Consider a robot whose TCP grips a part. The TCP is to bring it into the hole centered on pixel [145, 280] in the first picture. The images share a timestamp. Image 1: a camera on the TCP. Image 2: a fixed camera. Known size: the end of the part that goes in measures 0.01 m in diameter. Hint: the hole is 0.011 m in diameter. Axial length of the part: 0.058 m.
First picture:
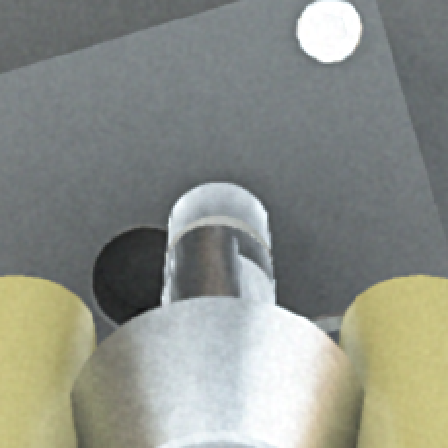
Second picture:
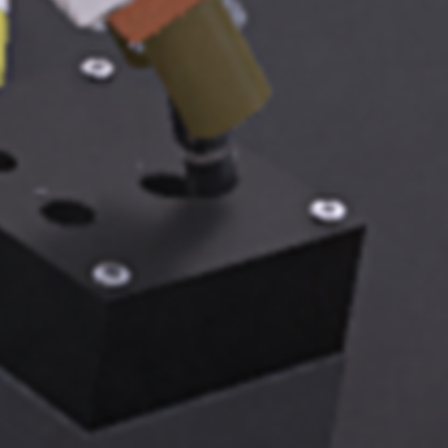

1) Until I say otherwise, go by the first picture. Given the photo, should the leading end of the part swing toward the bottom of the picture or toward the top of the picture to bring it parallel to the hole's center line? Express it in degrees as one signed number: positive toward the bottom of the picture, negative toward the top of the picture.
+17
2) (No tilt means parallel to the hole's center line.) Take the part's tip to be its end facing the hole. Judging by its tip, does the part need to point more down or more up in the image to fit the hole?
down
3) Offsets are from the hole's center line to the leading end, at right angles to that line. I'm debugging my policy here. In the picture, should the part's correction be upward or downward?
Downward
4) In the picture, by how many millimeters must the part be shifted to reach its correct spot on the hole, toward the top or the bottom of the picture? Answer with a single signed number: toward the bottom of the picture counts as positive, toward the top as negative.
+6 mm
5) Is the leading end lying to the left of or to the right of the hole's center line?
Right
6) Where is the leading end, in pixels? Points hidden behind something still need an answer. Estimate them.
(218, 226)
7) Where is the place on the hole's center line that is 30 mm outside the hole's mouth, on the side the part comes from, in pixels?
(130, 346)
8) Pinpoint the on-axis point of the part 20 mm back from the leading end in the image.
(218, 323)
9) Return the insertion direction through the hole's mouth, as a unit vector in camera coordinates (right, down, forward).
[-0.06, -0.09, 0.99]
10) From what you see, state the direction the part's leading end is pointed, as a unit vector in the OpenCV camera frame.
[-0.04, -0.38, 0.93]
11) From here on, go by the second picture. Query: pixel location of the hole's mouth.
(168, 184)
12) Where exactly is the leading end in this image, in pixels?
(213, 185)
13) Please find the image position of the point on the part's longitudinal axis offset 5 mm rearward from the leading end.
(209, 164)
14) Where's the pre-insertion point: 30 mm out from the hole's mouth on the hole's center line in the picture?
(188, 47)
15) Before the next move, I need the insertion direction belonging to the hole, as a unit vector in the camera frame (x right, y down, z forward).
[-0.04, 0.86, 0.52]
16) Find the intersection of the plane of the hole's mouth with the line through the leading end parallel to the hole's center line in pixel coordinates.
(210, 199)
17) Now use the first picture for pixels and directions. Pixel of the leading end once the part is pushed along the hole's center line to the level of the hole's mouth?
(218, 222)
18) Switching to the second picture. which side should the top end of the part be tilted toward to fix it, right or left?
right
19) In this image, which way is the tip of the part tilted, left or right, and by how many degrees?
Right, 15 degrees
